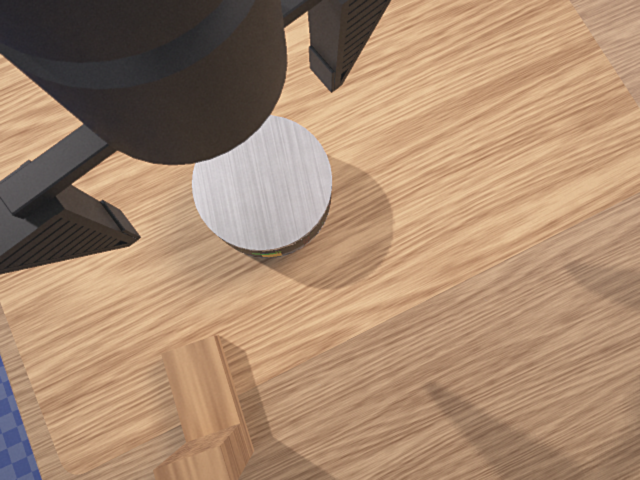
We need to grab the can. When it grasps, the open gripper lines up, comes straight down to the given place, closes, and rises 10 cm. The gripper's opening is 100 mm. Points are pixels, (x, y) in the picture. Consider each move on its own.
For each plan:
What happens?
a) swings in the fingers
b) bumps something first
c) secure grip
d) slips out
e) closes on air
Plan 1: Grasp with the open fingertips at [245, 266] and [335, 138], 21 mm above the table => c
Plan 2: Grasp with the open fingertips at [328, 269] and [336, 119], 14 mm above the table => d
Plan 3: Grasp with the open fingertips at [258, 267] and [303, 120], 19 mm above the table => c
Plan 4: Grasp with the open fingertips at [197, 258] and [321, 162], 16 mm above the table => b
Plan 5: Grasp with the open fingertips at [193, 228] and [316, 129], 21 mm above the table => c
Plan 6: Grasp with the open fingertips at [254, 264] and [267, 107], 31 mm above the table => c
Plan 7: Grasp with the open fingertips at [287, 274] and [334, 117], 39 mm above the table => e
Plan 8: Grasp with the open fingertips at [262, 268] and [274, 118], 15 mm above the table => c
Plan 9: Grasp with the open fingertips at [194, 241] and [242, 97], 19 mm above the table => d
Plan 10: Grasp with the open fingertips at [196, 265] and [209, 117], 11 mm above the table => d
